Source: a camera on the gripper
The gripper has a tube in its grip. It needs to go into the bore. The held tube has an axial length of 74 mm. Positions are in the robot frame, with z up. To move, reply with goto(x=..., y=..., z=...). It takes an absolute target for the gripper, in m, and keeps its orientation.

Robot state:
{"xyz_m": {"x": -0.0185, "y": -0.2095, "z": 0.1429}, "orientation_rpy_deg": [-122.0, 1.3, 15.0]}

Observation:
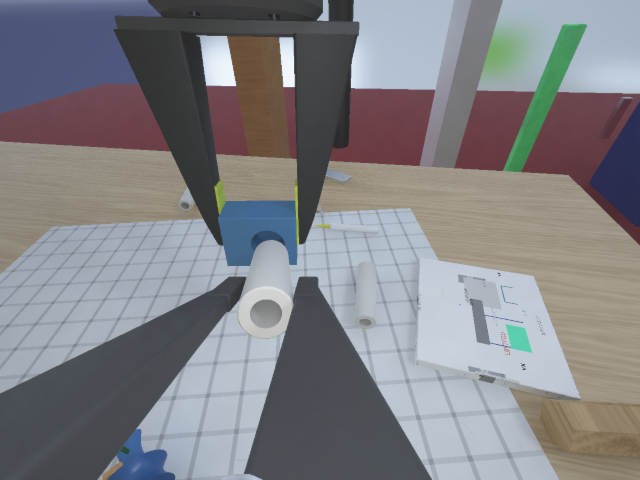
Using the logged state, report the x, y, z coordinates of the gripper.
{"x": -0.0185, "y": -0.2095, "z": 0.1429}

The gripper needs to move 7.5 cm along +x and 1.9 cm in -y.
goto(x=0.0565, y=-0.2285, z=0.1429)
